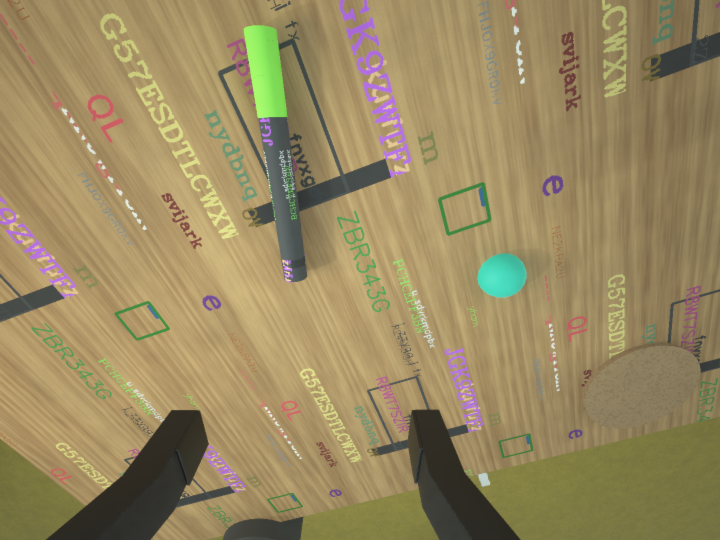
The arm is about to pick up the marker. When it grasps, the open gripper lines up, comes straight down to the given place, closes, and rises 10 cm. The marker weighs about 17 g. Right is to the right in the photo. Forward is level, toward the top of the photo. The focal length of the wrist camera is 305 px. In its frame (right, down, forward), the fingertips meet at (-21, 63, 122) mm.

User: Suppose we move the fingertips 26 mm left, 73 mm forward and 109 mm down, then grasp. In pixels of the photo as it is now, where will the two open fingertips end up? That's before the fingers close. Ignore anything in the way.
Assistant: (215, 190) and (345, 193)

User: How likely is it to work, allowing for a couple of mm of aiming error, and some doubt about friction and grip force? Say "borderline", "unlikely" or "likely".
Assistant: likely
